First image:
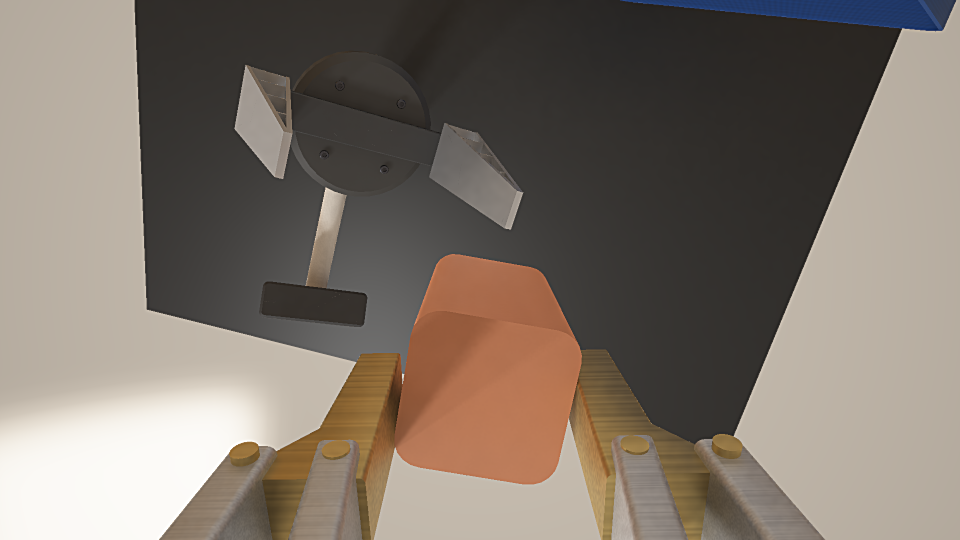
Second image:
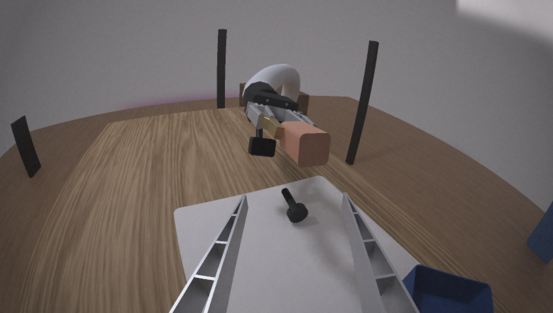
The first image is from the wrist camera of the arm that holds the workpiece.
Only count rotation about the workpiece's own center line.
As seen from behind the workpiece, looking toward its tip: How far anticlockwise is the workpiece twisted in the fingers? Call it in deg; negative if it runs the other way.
-11
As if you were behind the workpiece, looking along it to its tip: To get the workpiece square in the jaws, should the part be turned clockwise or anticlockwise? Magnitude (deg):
Anticlockwise, 11°
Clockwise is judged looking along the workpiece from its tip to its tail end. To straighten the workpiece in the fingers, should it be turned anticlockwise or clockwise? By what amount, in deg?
Clockwise, 11°
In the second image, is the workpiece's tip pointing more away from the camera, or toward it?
Toward
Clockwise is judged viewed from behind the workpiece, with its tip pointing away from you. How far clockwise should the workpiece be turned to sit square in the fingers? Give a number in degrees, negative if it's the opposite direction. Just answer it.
-11
